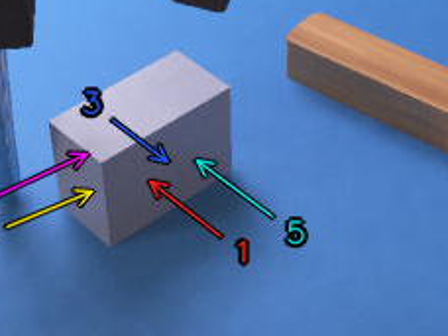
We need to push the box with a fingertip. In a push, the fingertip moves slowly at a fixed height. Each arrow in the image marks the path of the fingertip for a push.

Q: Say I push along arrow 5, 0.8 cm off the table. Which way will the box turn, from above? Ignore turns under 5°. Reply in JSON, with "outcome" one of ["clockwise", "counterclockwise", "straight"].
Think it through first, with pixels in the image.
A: The push goes from (272, 216) to (197, 160).
In the image, it goes mostly left.
The center of mass is at (144, 147). Projected to the push's height, it's at (146, 174).
The push's line passes above the center of mass.
Pushing left, above the center of mass, turns it counterclockwise.
Answer: {"outcome": "counterclockwise"}
